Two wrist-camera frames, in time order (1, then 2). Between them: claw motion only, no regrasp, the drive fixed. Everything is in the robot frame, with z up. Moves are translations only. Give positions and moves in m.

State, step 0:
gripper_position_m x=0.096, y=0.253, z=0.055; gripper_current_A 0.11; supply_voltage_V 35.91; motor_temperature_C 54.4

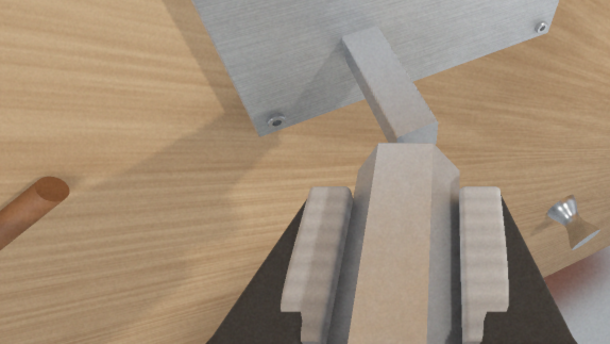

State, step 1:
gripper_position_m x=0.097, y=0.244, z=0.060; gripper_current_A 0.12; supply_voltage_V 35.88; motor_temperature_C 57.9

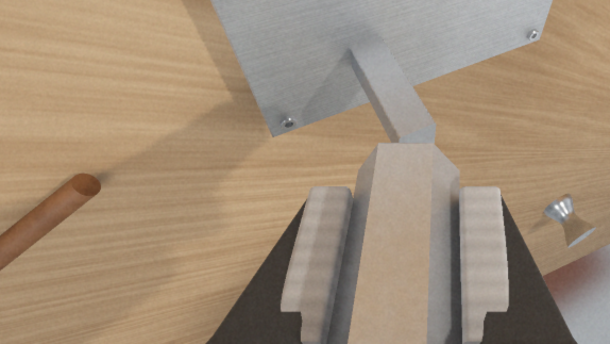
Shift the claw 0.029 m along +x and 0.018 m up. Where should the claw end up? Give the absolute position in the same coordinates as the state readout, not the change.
x=0.126, y=0.244, z=0.078
